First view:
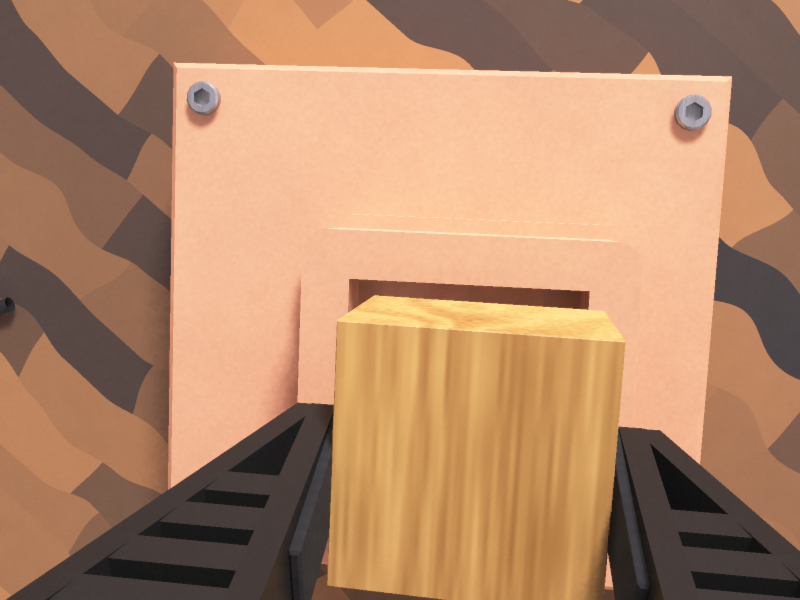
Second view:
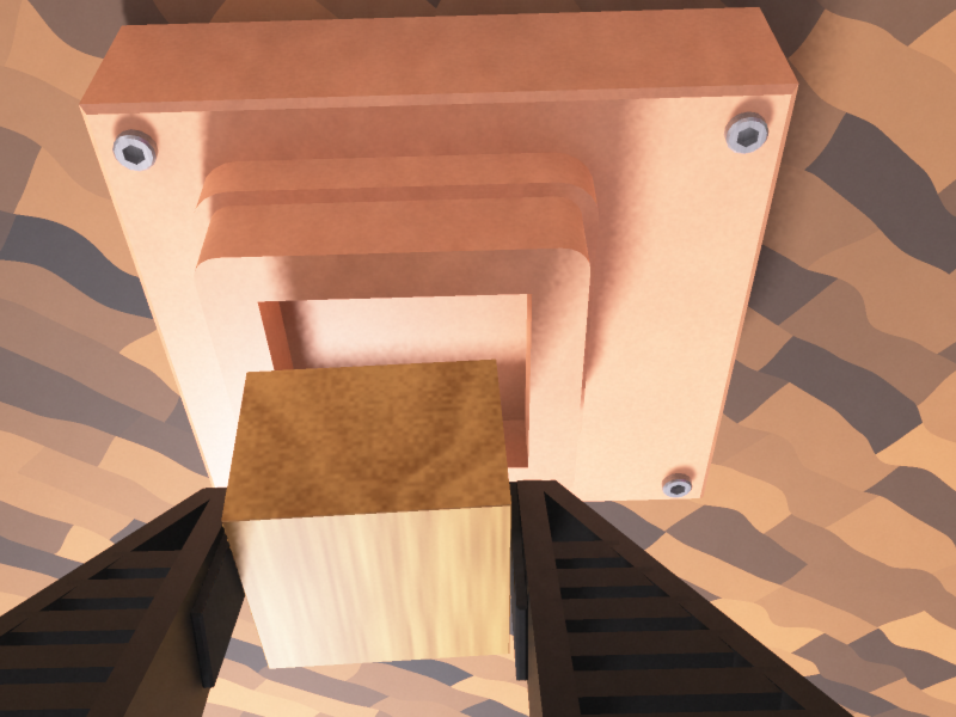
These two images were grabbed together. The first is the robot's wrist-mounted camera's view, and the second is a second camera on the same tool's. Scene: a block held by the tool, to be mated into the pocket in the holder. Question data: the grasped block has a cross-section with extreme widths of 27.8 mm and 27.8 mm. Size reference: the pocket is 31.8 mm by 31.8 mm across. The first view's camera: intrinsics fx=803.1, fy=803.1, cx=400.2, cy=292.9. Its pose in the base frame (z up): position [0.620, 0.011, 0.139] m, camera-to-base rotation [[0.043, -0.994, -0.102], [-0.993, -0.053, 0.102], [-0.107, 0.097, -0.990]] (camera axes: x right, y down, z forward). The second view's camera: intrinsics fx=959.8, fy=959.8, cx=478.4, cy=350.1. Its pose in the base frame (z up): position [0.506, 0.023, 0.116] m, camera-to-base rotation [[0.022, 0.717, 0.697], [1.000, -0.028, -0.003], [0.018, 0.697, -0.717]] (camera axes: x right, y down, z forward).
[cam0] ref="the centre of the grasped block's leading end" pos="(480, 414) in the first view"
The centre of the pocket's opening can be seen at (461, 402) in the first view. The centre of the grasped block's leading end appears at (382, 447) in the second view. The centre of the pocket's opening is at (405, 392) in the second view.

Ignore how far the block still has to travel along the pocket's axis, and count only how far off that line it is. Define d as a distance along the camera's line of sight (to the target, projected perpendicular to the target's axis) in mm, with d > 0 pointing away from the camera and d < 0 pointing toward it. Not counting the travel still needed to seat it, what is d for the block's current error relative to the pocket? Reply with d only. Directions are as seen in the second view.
1.0

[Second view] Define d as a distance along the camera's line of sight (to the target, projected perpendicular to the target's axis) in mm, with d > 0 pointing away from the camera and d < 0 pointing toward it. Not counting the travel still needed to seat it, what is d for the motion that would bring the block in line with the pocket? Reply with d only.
-1.0

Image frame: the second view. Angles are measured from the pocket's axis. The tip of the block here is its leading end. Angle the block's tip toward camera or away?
toward

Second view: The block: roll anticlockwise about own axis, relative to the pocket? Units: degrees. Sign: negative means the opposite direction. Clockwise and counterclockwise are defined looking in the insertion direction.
0

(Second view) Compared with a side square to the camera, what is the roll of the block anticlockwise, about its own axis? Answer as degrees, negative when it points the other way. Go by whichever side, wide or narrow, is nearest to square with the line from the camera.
5

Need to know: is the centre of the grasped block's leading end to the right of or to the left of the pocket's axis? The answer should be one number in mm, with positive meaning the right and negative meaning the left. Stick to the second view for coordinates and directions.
-2.4
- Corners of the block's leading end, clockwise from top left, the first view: (374, 295), (604, 310), (586, 533), (365, 509)
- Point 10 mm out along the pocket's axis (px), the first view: (459, 421)
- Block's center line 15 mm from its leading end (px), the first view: (472, 451)
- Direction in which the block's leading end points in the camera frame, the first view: [0.15, -0.12, 0.98]
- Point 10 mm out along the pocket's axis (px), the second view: (401, 452)
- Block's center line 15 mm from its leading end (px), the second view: (380, 550)
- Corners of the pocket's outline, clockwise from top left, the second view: (257, 301), (532, 293), (528, 467), (299, 473)
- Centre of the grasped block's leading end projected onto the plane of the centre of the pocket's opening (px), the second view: (385, 396)
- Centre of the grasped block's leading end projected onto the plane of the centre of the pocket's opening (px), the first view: (480, 398)

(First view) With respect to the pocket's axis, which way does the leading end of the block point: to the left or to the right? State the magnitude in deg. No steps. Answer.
2 degrees right
